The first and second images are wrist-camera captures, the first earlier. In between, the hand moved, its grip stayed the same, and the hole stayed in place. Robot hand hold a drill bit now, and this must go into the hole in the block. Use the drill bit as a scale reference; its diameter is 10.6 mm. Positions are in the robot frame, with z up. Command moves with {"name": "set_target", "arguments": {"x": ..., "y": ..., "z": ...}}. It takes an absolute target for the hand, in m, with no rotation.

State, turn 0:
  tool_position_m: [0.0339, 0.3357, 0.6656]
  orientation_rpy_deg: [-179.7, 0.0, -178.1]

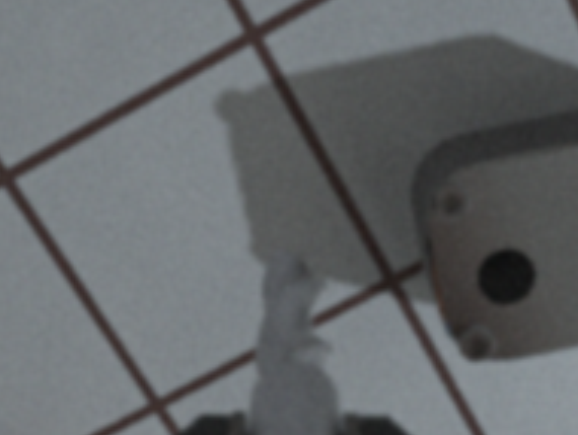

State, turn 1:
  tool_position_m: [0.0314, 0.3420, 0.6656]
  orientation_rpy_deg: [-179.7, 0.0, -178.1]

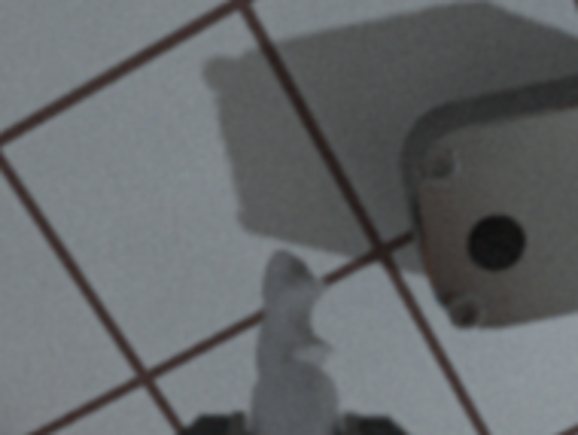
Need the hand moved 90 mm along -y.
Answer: {"name": "set_target", "arguments": {"x": 0.0314, "y": 0.2520, "z": 0.6656}}
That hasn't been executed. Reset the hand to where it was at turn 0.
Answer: {"name": "set_target", "arguments": {"x": 0.0339, "y": 0.3357, "z": 0.6656}}
